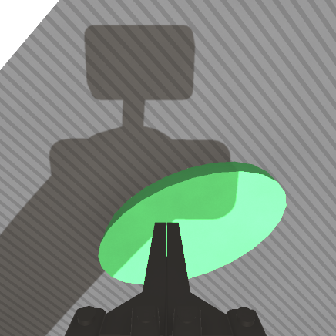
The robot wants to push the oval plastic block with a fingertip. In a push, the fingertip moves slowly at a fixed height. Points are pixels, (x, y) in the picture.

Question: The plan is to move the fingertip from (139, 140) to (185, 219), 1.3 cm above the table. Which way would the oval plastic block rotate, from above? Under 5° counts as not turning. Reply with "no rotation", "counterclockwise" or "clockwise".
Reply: no rotation
